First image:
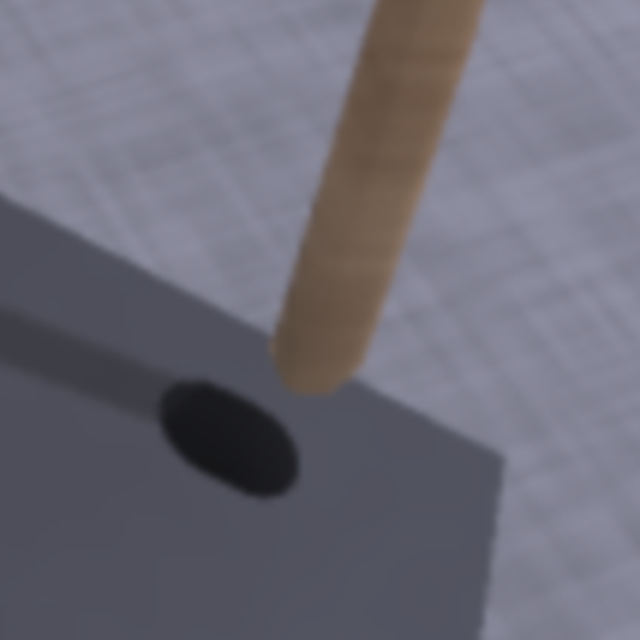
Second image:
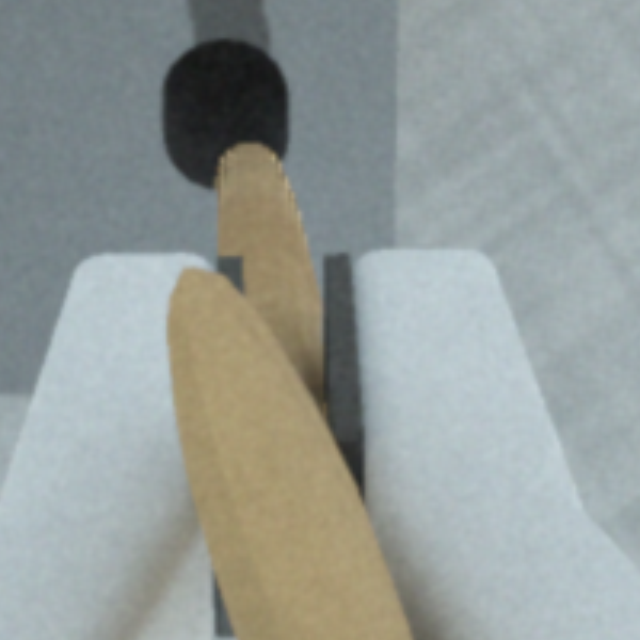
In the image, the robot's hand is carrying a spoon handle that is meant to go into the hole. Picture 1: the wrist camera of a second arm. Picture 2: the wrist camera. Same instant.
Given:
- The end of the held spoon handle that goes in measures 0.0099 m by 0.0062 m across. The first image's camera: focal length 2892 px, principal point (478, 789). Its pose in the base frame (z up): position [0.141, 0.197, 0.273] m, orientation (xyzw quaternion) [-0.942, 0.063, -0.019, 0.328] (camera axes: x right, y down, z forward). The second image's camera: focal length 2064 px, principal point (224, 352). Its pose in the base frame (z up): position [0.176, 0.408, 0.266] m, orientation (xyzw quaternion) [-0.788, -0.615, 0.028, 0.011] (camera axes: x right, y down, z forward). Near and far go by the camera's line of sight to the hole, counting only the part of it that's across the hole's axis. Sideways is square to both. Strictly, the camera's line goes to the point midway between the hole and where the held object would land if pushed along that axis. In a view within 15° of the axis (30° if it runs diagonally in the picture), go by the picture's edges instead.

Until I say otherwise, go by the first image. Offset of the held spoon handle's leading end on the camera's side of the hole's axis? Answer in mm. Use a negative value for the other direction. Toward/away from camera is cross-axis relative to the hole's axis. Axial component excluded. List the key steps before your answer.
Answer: The first image: leading end at (308, 380), hole at (230, 438)
The second image: leading end at (256, 188), hole at (225, 116)
Let g be the gap along the axis, d the offset away from the first image's camera, and s the offset to the right in the first image
s ≈ 2.3 mm
In the first image it looks 9.6 mm out along the axis: 0.74 g + 0.68 d = 9.6
In the second image it looks 3.3 mm across the axis (right is positive): 0.96 d - 0.27 s = 3.3
Solving: g = 9.2 mm, d = 4.1 mm
=> -4.1
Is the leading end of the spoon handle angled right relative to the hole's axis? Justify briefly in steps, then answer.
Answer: Leading end at (308, 380)
30 mm back along its center line: (382, 152)
If it were straight, that would be at (464, 193)
The difference has a component of 89.8 px left
At about 10.84 px/mm, that's 89.8 / 10.84 = 8.3 mm
Its tail end leans asin(8.3 / 30) = 16° that way, so its leading end points right
=> yes
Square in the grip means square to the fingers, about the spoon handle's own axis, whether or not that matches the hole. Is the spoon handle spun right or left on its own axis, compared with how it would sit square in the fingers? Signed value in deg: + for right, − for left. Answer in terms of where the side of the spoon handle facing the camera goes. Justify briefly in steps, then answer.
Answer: Across its leading end, its midline runs from (280, 380) to (336, 380)
Square in the fingers, that would run from (280, 372) to (336, 388)
So it's rolled about 22° right
=> +22
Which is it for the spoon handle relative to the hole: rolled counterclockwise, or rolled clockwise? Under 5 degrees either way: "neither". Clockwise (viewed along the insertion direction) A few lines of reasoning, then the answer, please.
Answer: Across its leading end, its midline runs from (280, 380) to (336, 380)
Matched to the hole, that would run from (280, 372) to (336, 388)
So it's rolled about 22° counterclockwise
=> counterclockwise
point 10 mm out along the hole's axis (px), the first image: (277, 381)
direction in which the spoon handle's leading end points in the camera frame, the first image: [-0.27, 0.60, 0.75]
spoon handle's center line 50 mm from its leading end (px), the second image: (271, 291)
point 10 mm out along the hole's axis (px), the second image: (223, 158)
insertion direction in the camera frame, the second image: [0.02, -0.49, 0.87]
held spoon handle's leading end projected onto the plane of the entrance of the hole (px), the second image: (257, 149)
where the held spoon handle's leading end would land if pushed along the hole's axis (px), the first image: (264, 432)
